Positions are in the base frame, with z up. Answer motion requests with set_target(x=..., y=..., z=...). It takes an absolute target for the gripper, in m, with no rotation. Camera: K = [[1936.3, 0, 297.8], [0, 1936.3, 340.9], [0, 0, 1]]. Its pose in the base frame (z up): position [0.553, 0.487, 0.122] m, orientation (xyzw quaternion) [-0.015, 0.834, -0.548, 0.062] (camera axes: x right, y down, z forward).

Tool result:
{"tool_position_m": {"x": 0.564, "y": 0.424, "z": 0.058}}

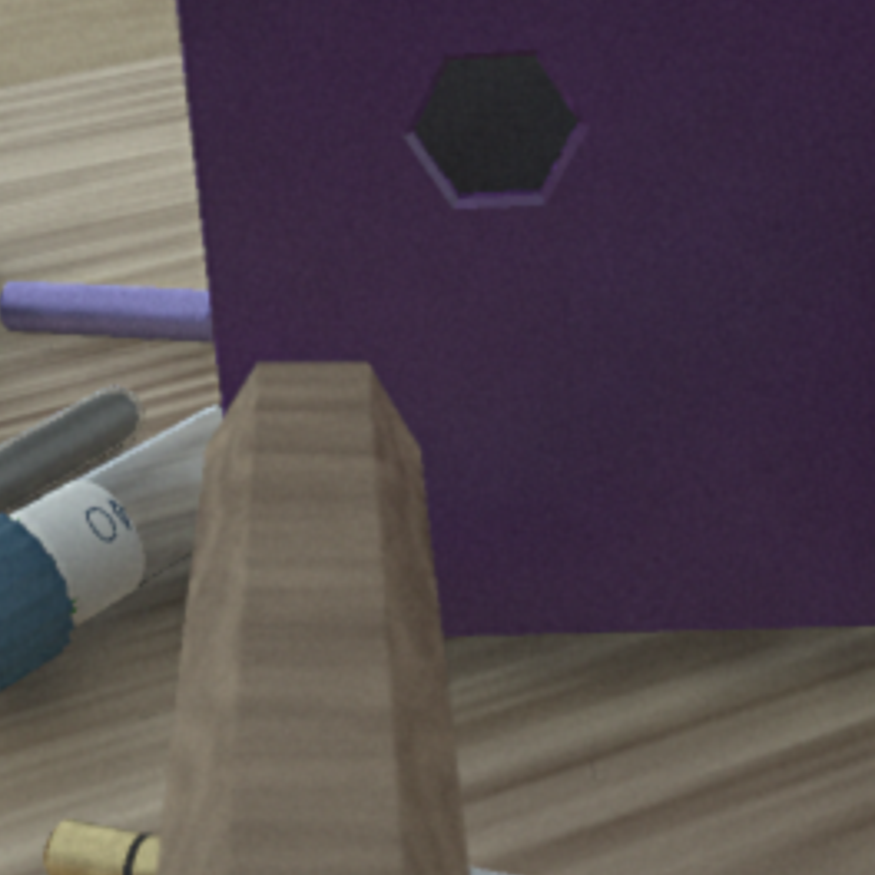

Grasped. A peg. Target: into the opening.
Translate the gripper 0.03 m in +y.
set_target(x=0.564, y=0.454, z=0.058)

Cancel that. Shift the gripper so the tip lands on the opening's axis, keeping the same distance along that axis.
set_target(x=0.550, y=0.424, z=0.065)
